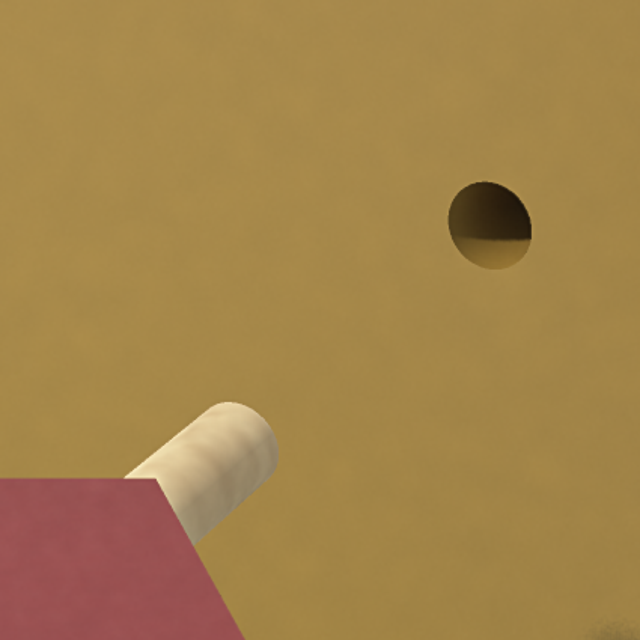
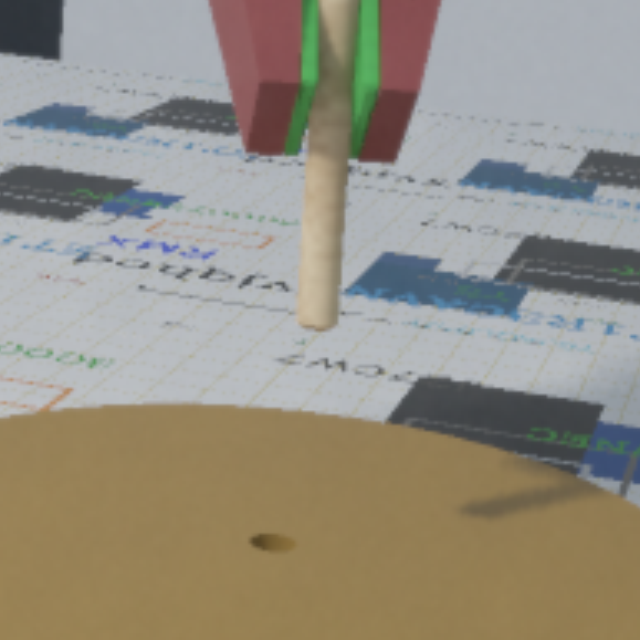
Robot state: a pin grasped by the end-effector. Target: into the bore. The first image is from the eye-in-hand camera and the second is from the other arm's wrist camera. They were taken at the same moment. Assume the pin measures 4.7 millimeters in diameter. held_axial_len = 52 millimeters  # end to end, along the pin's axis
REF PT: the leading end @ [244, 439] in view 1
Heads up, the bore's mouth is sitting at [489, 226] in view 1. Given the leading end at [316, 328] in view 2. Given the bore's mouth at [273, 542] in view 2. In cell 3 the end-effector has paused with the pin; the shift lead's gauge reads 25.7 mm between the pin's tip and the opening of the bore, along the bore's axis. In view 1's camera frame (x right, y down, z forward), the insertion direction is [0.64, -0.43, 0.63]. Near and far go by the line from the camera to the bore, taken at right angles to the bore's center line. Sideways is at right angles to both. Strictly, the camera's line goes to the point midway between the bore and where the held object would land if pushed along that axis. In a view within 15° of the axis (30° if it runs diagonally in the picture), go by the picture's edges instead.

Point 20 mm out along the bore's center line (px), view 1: [306, 350]
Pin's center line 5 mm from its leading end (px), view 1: [195, 480]
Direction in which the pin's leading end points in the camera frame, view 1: [0.57, -0.45, 0.68]
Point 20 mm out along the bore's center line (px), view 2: [287, 375]
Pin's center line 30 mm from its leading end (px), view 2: [333, 59]
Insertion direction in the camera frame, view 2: [-0.08, 0.97, 0.23]
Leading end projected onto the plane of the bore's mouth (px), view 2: [297, 543]
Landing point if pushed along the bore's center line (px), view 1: [484, 269]

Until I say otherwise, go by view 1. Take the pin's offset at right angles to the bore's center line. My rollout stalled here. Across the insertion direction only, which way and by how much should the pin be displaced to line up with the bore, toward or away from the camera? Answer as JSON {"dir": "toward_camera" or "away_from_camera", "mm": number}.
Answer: {"dir": "toward_camera", "mm": 2.0}

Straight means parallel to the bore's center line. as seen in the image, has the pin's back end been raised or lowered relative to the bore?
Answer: it's been lowered.

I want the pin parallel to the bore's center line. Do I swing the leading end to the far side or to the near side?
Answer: Near side

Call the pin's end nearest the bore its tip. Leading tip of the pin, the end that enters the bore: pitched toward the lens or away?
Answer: Away
